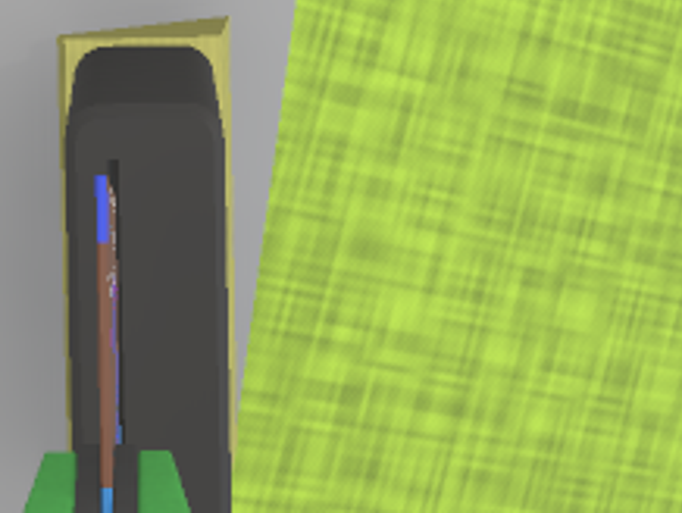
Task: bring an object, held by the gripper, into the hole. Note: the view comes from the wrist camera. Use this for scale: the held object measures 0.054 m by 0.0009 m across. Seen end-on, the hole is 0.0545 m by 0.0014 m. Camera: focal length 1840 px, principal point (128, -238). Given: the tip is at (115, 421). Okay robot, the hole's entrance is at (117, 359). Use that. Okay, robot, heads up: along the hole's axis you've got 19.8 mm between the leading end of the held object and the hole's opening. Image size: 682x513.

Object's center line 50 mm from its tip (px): (111, 471)
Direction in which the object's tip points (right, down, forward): [0.00, 0.25, 0.97]
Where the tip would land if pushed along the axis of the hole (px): (117, 359)
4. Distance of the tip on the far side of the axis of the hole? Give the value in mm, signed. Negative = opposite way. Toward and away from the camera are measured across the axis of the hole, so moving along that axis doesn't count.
0.0
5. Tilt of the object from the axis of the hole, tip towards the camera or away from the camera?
Away
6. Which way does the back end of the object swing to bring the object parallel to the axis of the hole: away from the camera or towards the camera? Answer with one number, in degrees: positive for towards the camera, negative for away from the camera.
-18.3
